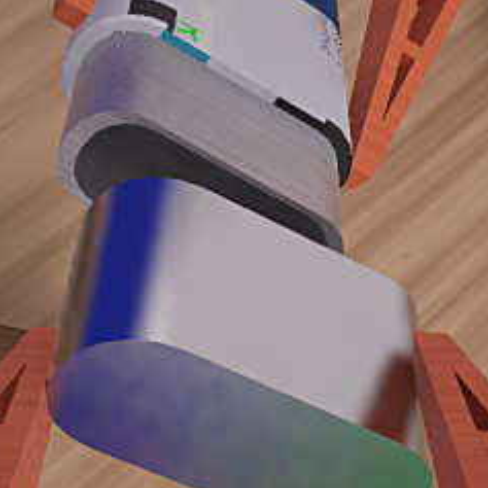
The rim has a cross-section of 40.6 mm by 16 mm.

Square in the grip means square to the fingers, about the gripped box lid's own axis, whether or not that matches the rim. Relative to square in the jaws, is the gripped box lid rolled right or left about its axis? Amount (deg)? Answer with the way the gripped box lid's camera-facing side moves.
Right, 31 degrees
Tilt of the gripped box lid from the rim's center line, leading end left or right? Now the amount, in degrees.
Right, 1 degree
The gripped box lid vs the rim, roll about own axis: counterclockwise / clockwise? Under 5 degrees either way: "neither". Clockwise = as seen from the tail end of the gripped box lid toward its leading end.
neither
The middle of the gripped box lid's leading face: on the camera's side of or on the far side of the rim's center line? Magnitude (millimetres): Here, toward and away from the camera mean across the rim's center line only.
Far side, 2.0 mm
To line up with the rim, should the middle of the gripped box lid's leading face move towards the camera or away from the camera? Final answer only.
Towards
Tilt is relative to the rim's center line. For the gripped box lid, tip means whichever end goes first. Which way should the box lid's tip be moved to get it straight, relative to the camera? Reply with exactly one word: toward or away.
away
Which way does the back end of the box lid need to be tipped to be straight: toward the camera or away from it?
The back end needs to be tipped toward the camera.
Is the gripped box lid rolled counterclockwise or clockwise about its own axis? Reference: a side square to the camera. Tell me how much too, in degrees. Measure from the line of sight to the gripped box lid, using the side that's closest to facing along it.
Clockwise, 31 degrees
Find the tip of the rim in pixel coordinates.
(203,210)
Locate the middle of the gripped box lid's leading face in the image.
(251,280)
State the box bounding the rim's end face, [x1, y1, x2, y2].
[57, 112, 342, 297]
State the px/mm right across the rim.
7.7
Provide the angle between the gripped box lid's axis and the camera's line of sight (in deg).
47 degrees
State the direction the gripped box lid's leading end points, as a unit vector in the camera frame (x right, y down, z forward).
[0.05, -0.66, 0.75]
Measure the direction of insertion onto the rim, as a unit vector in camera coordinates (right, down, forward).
[0.03, -0.58, 0.81]
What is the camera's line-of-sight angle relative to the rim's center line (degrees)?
38 degrees
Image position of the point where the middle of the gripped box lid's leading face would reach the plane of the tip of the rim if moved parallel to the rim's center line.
(252,224)
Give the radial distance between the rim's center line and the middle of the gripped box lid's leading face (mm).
6.8 mm
